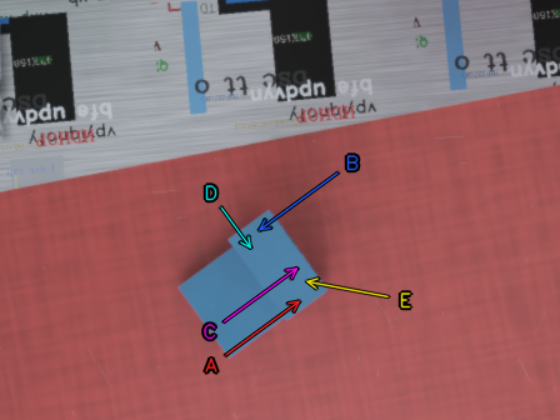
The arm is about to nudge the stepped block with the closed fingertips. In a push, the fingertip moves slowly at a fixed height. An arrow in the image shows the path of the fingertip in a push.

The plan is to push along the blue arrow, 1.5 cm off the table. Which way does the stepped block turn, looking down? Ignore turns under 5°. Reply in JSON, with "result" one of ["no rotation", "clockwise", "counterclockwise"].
{"result": "counterclockwise"}
